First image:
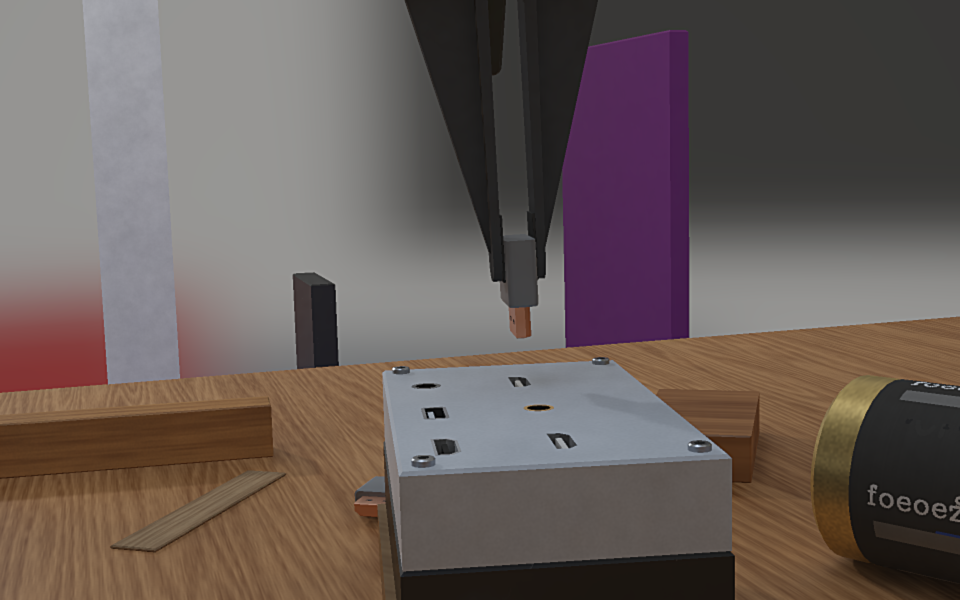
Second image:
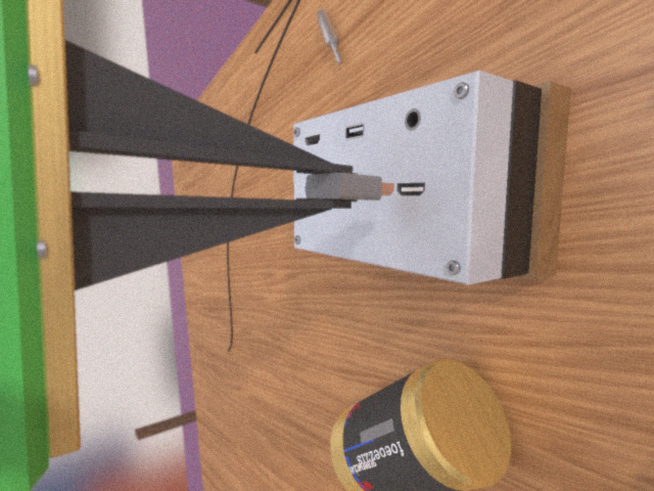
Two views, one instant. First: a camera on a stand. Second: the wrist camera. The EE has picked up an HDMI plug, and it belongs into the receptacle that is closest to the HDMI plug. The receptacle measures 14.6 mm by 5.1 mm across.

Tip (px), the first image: (521, 334)
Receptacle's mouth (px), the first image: (519, 381)
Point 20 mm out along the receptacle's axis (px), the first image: (518, 312)
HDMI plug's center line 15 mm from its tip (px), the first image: (518, 281)
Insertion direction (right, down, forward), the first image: [0.03, 0.99, 0.13]
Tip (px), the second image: (381, 189)
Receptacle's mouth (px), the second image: (410, 189)
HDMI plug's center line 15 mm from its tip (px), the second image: (350, 187)
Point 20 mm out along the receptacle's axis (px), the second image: (372, 188)
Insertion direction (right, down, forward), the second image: [0.81, -0.07, 0.58]
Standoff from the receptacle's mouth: 13.9 mm
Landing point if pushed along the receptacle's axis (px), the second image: (406, 190)
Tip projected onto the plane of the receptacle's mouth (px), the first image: (522, 383)
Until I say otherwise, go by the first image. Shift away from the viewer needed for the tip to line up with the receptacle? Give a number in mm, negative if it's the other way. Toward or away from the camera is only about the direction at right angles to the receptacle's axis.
2.0
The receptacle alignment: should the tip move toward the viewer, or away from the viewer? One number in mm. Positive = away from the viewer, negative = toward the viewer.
2.0
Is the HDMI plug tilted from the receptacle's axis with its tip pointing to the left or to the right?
Right
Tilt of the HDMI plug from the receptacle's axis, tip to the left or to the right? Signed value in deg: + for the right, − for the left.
2
